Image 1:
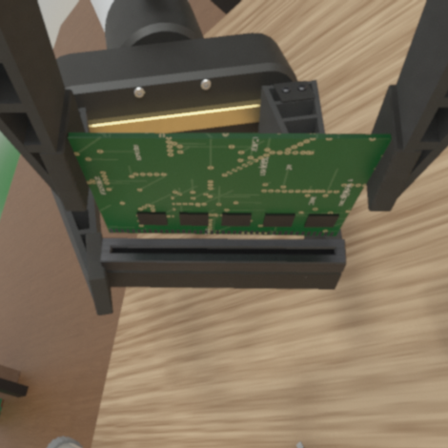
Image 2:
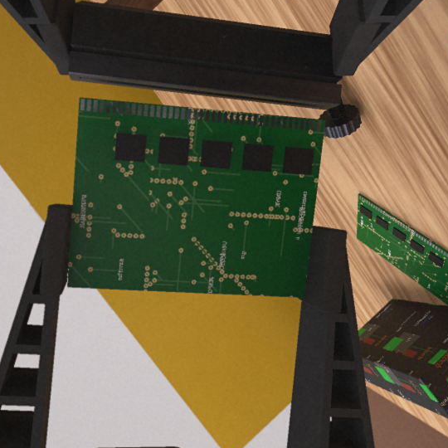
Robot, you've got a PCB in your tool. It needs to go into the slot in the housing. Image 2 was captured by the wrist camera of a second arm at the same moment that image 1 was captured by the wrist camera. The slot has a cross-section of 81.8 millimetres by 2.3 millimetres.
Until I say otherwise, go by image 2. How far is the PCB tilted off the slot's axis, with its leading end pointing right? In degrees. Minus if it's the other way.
0
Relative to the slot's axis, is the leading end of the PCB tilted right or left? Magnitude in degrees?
0 degrees
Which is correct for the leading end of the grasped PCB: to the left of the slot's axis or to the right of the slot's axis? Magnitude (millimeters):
right, 1 mm
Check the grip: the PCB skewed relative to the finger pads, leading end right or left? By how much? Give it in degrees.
left, 1 degree
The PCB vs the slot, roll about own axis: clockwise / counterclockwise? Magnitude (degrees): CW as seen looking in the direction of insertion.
0 degrees
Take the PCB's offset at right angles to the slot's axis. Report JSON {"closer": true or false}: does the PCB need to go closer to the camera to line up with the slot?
{"closer": false}
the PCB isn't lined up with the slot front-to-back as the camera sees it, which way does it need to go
back, away from the camera
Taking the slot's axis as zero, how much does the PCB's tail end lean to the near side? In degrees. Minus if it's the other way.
-8
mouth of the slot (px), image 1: [221, 250]
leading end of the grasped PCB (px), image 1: [221, 232]
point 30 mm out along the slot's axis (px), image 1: [222, 203]
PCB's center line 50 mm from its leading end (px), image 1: [225, 159]
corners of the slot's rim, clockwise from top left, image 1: [115, 246], [331, 247], [331, 253], [114, 252]
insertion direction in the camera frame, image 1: [0.06, 0.34, 0.94]
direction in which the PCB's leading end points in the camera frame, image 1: [0.05, 0.20, 0.98]
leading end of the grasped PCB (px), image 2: [205, 108]
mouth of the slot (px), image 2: [205, 92]
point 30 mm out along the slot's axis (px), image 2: [197, 182]
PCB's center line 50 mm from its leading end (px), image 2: [191, 258]
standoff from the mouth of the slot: 6 mm
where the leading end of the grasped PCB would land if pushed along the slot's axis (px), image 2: [207, 90]
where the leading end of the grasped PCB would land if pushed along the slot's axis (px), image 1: [221, 241]
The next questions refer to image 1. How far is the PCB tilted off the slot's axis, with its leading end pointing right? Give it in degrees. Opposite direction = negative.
-1
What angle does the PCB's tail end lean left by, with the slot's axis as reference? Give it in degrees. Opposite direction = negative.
-1
